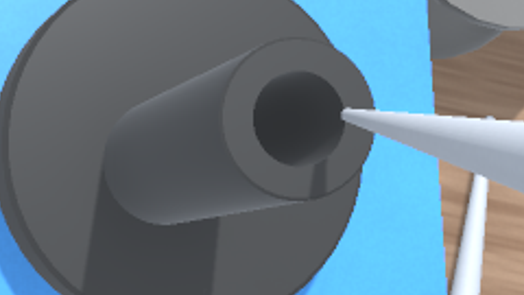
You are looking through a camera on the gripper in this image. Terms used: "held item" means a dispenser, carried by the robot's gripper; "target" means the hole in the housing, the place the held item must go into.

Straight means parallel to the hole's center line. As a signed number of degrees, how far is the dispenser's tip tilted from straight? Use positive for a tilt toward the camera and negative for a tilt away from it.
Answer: -4°
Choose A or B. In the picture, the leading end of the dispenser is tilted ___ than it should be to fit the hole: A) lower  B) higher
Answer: B
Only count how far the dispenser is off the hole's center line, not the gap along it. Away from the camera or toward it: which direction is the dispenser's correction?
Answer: Toward the camera.
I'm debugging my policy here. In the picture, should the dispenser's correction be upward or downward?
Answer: Upward
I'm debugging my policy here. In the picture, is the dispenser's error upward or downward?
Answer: Downward
